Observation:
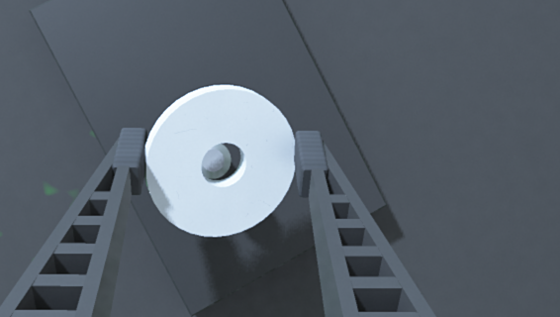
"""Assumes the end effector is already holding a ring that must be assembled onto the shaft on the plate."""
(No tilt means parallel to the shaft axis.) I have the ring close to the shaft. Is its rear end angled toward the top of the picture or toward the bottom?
Bottom
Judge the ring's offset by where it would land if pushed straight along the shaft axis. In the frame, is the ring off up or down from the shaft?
up
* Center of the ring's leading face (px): (219, 159)
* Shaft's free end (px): (213, 160)
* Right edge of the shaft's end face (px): (224, 160)
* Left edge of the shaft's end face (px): (201, 160)
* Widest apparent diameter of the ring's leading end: 152 px
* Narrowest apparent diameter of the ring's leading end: 137 px
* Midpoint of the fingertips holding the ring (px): (221, 143)
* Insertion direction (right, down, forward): [-0.15, 0.02, 0.99]
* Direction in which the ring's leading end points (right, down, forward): [-0.31, -0.27, 0.91]
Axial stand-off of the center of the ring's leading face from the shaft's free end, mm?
Can't tell exactly when looking along the axis: roughly 4 to 21 mm. A look from the side would settle it.
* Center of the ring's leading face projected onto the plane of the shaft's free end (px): (215, 157)
